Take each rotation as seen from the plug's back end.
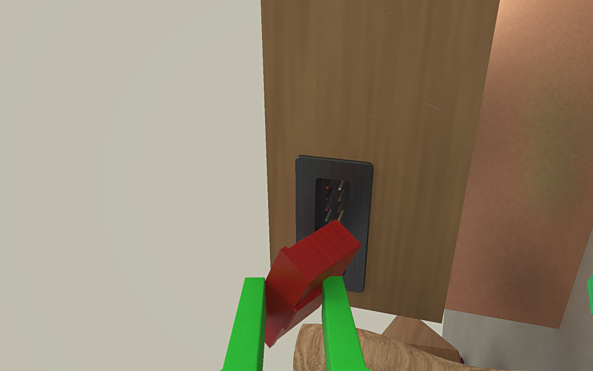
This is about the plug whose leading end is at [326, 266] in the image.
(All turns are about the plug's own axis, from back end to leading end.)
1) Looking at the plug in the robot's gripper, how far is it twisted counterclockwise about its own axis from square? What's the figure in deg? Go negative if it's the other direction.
-25
